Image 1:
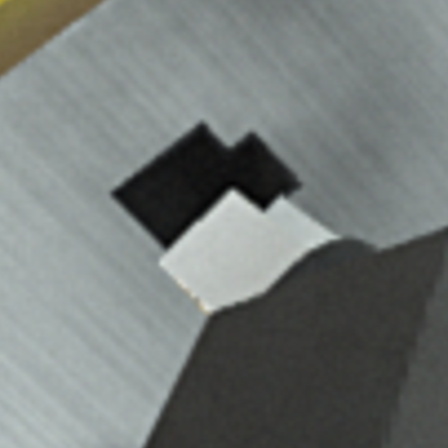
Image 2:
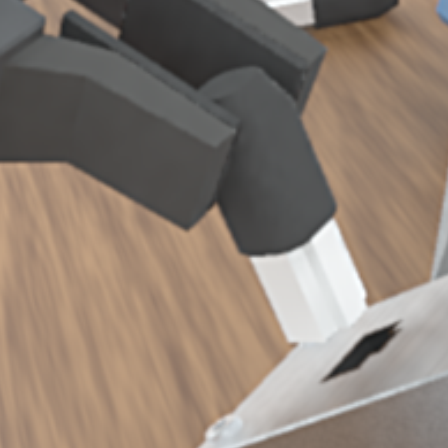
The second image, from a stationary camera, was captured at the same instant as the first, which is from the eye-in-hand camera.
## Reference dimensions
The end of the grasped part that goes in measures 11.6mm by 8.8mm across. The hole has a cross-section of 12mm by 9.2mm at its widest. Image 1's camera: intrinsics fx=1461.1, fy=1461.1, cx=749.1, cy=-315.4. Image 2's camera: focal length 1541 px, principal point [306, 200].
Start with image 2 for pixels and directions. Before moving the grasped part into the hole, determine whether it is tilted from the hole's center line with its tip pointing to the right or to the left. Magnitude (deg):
left, 9°
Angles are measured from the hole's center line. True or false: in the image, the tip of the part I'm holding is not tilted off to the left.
False
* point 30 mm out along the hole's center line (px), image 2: [245, 180]
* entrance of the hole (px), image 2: [361, 351]
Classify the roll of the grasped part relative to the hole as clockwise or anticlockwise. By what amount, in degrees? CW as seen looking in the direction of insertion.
clockwise, 2°
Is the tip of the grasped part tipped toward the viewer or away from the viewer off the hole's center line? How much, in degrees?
away, 14°
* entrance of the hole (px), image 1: [210, 212]
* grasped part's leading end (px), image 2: [328, 319]
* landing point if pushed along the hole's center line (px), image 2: [355, 359]
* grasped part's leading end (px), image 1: [240, 274]
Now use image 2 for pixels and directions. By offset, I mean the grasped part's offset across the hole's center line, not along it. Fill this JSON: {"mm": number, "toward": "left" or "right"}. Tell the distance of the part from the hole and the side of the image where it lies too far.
{"mm": 1.4, "toward": "left"}
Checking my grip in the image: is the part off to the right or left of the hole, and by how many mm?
Left, 1.4 mm
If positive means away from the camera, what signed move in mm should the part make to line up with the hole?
+1.7 mm
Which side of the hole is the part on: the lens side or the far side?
the lens side
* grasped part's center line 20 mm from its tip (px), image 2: [275, 200]
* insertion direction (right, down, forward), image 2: [0.55, 0.82, 0.14]
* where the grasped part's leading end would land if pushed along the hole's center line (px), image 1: [229, 228]
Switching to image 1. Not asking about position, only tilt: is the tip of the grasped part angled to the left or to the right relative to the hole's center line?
left
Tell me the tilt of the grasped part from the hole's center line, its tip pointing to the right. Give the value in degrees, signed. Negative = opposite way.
-16
